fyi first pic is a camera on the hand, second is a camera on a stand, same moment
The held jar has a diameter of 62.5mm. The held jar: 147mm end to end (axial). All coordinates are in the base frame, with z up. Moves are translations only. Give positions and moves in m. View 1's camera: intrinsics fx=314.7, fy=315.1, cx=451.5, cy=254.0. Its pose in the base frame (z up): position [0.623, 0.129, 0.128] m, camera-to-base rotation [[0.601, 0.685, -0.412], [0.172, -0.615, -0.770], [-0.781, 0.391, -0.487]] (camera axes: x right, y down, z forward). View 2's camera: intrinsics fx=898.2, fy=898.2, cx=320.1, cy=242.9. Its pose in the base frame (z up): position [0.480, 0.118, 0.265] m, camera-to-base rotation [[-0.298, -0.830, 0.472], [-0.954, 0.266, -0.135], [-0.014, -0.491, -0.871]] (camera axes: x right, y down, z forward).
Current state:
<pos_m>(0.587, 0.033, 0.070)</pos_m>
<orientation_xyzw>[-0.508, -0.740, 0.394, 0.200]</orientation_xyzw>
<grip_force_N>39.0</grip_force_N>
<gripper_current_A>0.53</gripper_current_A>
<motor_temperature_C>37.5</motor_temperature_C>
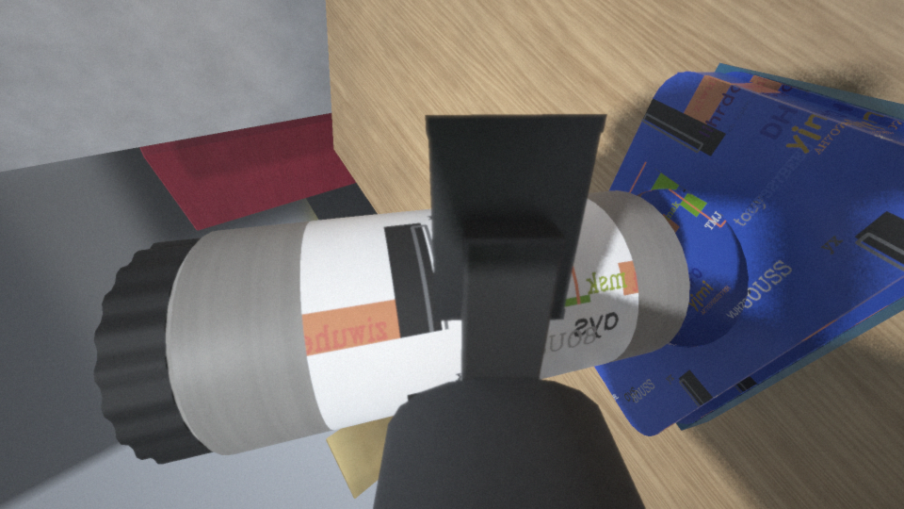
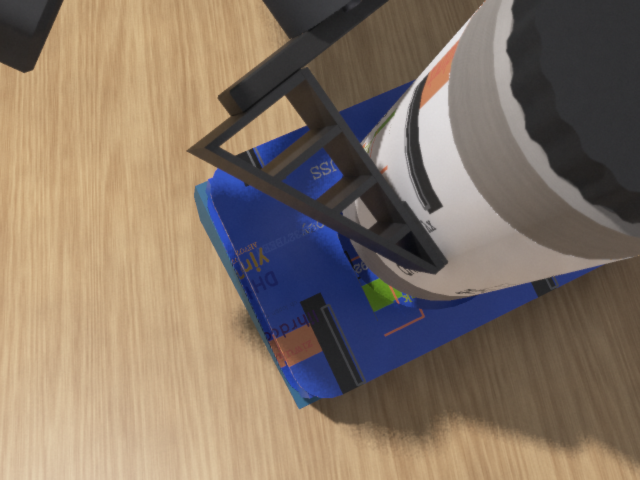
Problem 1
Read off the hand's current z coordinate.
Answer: 0.070

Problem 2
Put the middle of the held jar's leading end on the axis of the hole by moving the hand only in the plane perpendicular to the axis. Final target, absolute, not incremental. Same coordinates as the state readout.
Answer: (0.587, 0.028, 0.070)

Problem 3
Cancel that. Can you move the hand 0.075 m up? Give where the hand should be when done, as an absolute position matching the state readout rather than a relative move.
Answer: (0.587, 0.033, 0.145)
